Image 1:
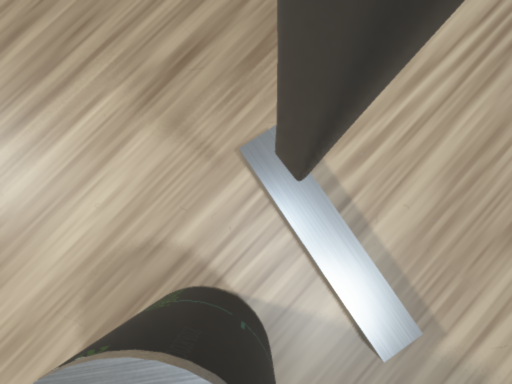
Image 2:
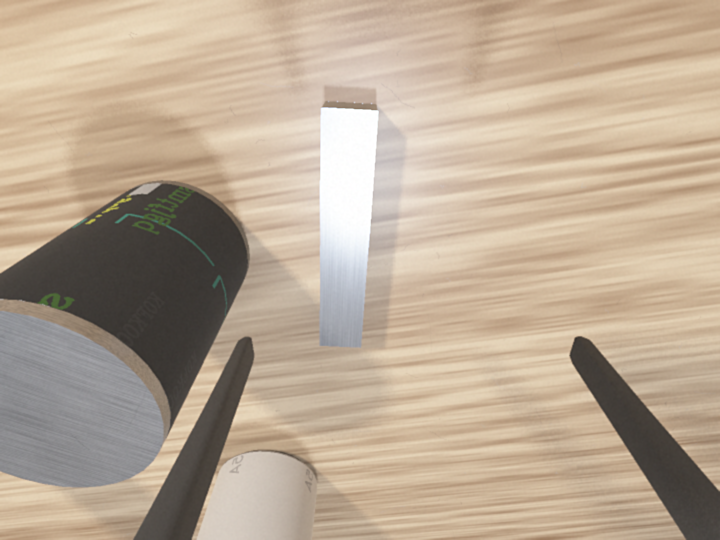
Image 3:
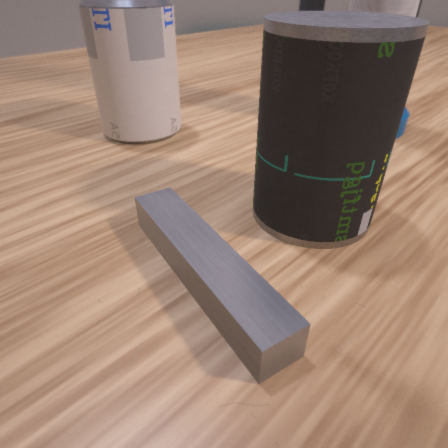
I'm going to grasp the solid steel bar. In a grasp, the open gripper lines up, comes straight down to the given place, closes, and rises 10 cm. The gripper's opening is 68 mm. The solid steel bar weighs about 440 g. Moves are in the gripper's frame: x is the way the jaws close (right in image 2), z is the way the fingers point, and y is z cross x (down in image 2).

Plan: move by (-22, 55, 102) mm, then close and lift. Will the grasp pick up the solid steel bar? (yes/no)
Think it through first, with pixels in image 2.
Open fingertips: (271, 299) and (408, 299)
Their height above the table: 25 mm
Way in: clear.
Between the pads: nothing. They close 5 mm short of it.
Answer: no

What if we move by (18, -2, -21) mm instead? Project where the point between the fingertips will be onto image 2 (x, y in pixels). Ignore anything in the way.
(530, 417)

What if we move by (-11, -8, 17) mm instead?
(361, 273)

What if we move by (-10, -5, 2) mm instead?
(367, 321)

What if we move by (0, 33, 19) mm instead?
(399, 392)
